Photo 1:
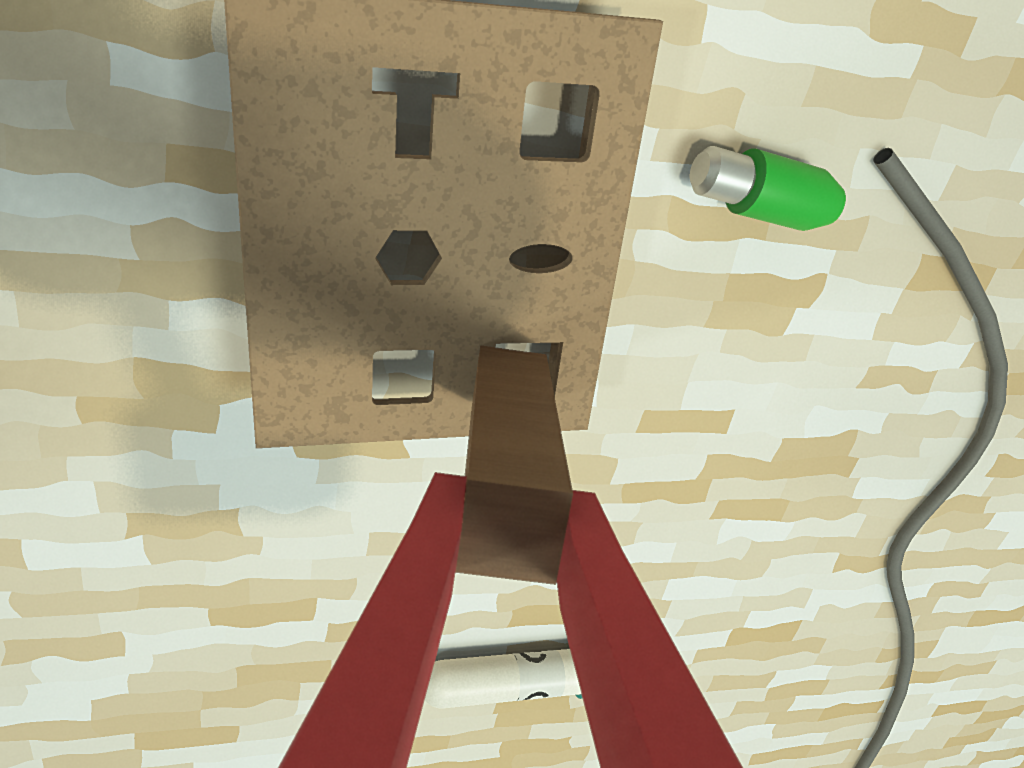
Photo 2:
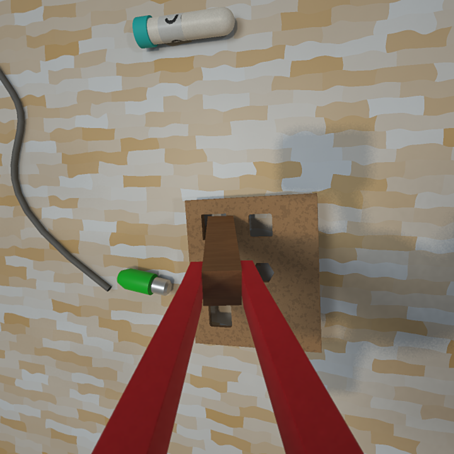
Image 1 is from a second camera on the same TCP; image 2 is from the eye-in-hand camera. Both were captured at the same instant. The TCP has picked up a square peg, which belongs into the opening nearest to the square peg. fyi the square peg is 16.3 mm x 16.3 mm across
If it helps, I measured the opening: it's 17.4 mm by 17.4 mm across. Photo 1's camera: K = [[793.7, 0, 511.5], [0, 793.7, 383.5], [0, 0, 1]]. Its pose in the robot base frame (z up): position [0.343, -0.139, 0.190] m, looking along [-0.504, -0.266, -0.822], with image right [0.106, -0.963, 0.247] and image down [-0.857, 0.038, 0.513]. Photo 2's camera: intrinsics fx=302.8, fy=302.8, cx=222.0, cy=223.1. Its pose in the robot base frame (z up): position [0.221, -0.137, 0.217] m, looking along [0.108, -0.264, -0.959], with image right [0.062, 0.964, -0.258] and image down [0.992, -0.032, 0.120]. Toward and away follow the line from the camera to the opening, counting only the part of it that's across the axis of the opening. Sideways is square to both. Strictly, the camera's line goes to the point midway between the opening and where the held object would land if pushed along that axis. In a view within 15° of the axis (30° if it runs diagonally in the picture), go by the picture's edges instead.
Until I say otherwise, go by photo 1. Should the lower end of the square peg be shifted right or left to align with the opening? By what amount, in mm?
right, 4.8 mm
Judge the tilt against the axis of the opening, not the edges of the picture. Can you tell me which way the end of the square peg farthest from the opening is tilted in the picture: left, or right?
Left
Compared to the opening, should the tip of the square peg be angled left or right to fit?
Left.
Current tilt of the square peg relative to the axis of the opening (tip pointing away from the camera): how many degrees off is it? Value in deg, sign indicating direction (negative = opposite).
+18
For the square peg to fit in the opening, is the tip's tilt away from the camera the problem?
Yes
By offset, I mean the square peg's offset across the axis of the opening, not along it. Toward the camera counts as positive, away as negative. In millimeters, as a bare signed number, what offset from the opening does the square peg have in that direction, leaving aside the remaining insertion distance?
2.9
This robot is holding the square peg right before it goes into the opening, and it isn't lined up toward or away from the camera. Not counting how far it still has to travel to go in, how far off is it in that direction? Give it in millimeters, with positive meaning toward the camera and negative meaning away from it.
+2.9 mm
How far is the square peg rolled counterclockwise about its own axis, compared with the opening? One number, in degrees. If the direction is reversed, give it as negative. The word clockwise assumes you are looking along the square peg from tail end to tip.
-4
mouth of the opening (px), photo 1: [526, 373]
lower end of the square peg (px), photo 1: [508, 381]
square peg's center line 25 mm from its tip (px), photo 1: [509, 417]
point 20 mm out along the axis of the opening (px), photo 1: [548, 416]
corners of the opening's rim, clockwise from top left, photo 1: [496, 343], [563, 342], [554, 401], [489, 404]
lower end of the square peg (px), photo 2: [220, 227]
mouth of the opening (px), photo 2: [214, 227]
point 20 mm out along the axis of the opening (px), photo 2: [204, 231]
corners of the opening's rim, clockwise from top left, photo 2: [201, 214], [226, 213], [227, 239], [202, 240]
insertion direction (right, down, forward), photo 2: [0.26, -0.12, 0.96]
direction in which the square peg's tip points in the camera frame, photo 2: [-0.01, -0.31, 0.95]
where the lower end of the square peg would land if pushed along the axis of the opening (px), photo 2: [222, 227]
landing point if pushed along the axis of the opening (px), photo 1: [504, 373]
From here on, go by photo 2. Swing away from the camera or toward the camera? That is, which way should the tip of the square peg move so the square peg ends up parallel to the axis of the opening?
toward
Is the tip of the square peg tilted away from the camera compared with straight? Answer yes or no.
yes
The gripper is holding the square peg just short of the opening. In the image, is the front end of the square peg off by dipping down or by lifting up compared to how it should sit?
up
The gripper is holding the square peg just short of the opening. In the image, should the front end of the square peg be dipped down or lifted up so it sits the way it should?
down
